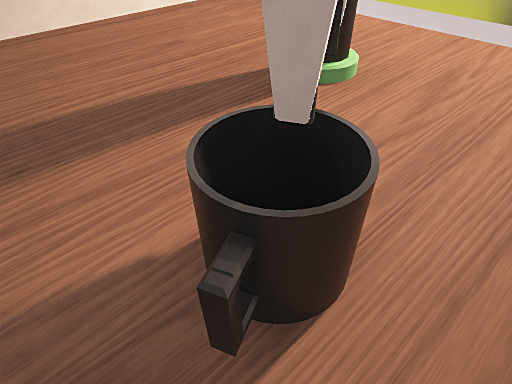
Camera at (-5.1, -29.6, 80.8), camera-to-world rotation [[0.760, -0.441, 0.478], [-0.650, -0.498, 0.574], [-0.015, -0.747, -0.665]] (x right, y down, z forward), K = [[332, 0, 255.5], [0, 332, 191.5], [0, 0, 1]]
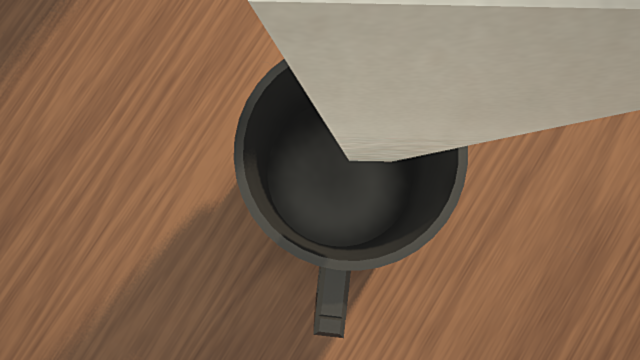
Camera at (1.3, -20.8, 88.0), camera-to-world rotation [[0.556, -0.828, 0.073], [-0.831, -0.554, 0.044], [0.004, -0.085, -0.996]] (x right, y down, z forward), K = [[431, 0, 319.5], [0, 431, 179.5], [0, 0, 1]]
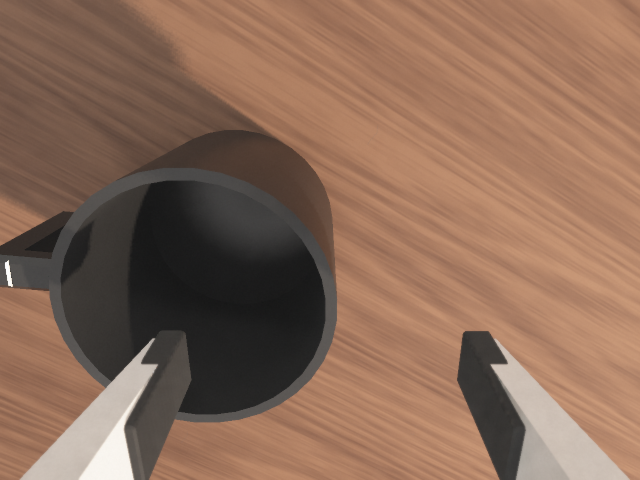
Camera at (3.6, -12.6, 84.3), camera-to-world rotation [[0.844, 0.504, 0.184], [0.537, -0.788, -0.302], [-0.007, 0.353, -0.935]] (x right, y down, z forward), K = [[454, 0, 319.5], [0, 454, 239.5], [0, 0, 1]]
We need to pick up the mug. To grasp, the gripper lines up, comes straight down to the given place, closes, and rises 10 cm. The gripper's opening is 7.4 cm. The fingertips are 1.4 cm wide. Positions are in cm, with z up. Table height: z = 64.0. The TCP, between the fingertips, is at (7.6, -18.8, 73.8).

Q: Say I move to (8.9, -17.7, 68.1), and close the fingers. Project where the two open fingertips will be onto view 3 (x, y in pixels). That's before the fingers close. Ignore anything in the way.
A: (272, 263) and (462, 263)

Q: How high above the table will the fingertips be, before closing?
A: 4.1 cm

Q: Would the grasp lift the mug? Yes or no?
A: Yes

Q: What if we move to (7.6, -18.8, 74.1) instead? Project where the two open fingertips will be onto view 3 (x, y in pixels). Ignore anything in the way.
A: (185, 363) and (462, 363)

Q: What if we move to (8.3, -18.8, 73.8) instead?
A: (210, 367) and (478, 367)

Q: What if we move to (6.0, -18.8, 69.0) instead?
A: (185, 259) and (388, 259)

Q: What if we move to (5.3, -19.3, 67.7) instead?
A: (172, 246) and (361, 246)

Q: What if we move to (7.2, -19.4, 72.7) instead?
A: (176, 342) and (424, 343)

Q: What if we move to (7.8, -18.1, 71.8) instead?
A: (221, 305) and (459, 305)

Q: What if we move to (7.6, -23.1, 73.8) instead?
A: (125, 457) and (369, 458)
